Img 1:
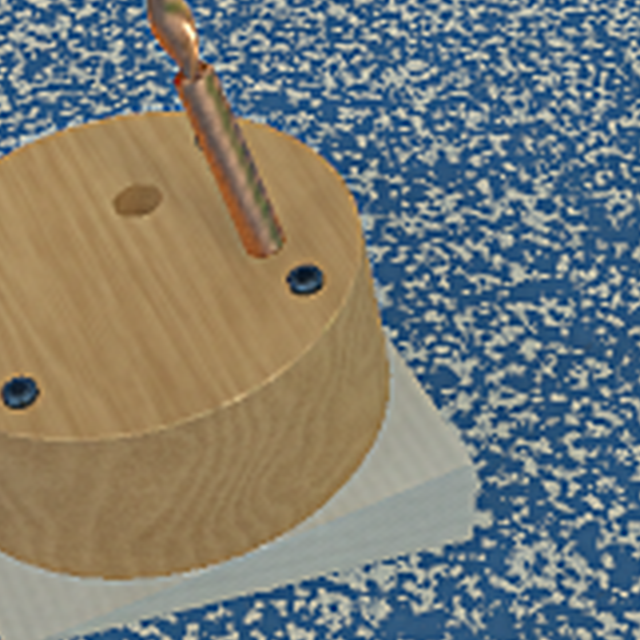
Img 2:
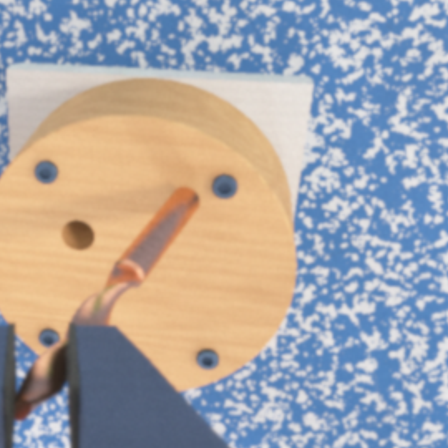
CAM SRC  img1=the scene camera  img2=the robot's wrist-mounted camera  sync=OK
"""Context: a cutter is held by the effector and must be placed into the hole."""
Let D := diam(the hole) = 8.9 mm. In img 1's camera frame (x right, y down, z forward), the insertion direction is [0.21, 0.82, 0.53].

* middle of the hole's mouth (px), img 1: (137, 200)
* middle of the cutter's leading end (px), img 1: (267, 248)
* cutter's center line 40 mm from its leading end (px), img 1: (179, 41)
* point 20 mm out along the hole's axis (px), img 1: (114, 111)
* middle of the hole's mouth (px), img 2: (78, 235)
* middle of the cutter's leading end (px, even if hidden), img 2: (187, 198)
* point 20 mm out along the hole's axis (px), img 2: (60, 273)
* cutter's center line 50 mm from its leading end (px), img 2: (93, 318)
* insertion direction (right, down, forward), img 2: [0.25, -0.45, 0.86]
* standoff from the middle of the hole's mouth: 2.7 mm
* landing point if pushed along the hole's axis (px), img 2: (188, 194)
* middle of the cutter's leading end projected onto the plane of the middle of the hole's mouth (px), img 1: (270, 260)

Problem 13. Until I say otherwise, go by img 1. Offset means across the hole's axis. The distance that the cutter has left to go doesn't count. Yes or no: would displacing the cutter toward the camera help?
No

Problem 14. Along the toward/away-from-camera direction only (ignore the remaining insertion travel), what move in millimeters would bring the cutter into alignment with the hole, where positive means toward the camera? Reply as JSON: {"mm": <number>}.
{"mm": -23.6}

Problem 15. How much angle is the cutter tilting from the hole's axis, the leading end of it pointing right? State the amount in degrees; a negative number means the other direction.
9

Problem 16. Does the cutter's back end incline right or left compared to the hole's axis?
left

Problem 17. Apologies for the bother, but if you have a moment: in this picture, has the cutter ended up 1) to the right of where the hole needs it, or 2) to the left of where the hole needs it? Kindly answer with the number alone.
1

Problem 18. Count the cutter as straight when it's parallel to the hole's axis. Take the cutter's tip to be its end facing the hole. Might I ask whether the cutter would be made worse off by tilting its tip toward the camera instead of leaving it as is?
Yes

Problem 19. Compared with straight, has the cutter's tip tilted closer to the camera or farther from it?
Closer to the camera.
